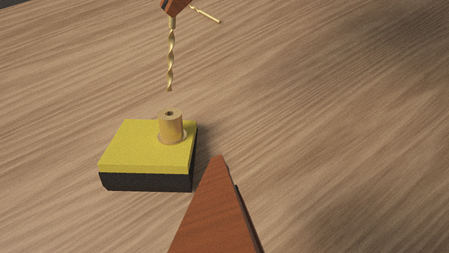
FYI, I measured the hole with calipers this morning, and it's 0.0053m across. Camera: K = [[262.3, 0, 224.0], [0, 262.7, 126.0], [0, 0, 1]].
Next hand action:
Tilt the held cutter's rear end 8.1 deg to the left and 2.5 deg nearer to the camera, pivoting on its leading end. Move the held cutter 1.2 mm to the left and 3.3 mm further from the camera. Then slide it straight in.
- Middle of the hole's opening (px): (169, 113)
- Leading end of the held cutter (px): (169, 90)
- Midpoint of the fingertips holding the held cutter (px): (165, 11)
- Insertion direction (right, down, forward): [-0.01, 0.83, 0.56]
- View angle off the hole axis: 59.2 deg
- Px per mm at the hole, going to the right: 1.7
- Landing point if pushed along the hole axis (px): (171, 116)
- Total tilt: 8.5 deg
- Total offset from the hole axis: 3.5 mm
